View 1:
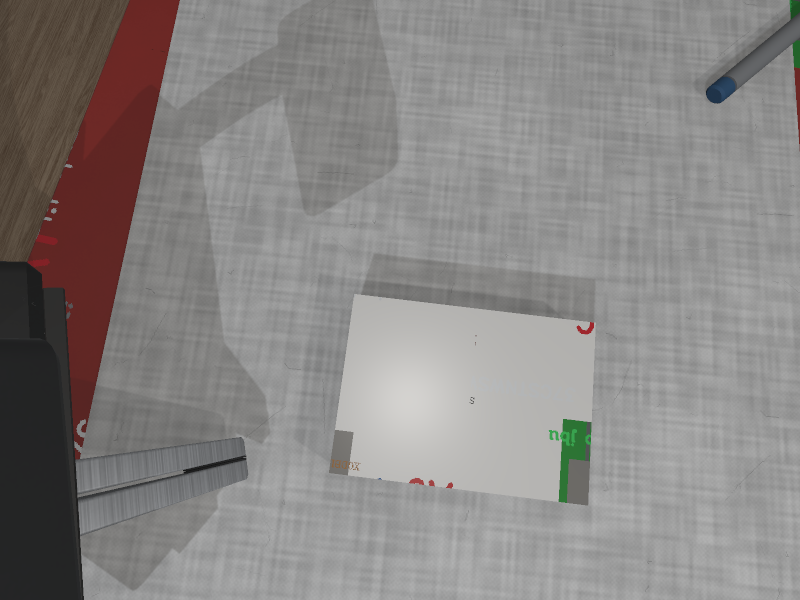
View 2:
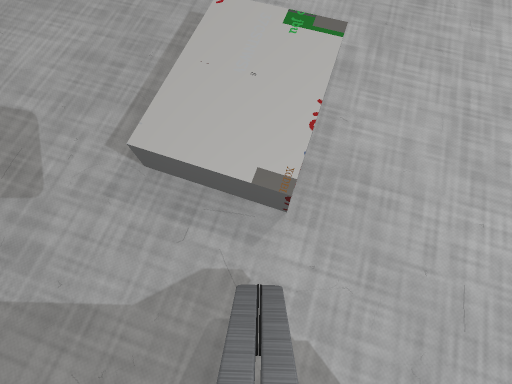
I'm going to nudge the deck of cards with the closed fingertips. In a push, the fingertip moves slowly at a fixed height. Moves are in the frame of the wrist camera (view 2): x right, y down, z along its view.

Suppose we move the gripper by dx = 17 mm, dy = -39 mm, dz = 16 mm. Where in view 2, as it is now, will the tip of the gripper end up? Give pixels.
[301, 173]

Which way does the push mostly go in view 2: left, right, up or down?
up

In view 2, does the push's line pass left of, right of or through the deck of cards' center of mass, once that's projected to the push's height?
Right of it

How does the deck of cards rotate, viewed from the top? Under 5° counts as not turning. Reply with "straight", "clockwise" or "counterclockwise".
counterclockwise
